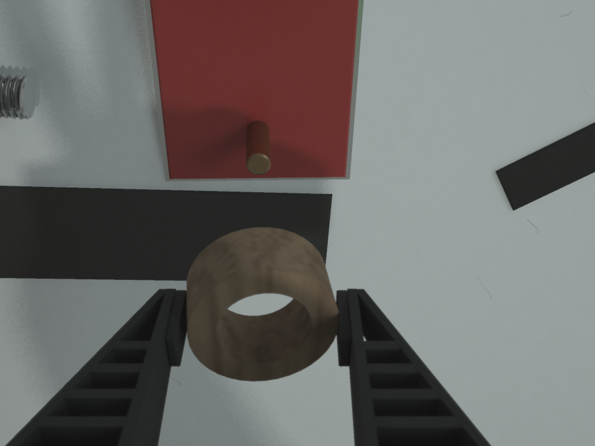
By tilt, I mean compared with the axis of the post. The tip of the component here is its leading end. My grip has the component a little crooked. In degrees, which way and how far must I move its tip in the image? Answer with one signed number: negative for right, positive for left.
-5°

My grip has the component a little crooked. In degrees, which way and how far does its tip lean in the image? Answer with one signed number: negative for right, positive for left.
5°

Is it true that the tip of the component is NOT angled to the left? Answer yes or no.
no

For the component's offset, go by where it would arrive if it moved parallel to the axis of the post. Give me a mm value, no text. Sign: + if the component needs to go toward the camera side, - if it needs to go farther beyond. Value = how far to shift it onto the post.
-17.3

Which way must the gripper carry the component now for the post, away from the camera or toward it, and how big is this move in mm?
Away from the camera, 17.3 mm.
